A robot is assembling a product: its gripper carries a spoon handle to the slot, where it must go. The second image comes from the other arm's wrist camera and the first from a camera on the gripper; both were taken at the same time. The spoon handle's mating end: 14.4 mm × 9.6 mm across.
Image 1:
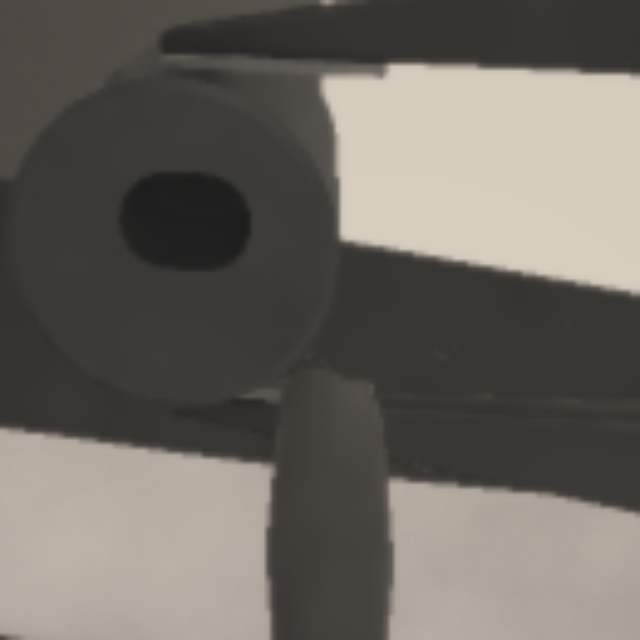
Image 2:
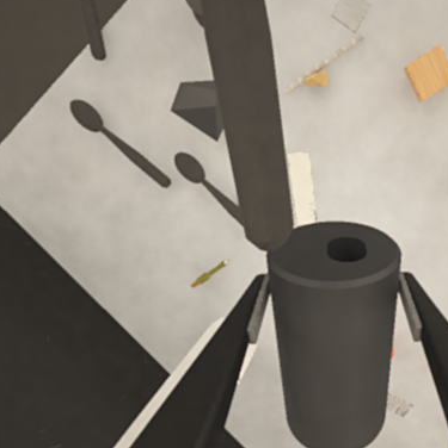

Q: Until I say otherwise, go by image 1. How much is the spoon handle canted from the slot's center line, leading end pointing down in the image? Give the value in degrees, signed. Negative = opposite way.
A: -2

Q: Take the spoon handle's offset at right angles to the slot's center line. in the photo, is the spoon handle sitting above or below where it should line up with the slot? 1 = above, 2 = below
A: 2

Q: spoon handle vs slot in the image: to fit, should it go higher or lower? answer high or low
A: high

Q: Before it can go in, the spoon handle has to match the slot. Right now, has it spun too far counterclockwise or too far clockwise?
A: clockwise

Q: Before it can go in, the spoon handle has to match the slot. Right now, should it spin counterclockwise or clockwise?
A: counterclockwise

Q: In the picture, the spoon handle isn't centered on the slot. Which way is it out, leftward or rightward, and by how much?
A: Rightward, 19.7 mm

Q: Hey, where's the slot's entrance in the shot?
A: [185, 222]

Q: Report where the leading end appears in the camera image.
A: [331, 400]

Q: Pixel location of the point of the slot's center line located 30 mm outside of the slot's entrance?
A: [160, 274]

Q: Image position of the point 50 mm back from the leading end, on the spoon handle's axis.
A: [330, 573]

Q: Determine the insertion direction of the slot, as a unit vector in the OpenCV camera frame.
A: [-0.04, -0.41, 0.91]

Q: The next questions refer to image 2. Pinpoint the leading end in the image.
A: [272, 243]

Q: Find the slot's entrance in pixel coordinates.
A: [346, 248]

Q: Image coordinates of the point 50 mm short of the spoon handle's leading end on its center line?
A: [236, 16]

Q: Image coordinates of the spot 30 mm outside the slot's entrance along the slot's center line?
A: [347, 159]

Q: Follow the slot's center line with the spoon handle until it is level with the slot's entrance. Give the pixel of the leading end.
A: [277, 284]

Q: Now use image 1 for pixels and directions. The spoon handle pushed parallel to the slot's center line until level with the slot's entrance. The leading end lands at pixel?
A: [331, 371]

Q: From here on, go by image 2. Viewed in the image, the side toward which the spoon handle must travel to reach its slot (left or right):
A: Right

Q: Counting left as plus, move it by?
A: -22.0 mm
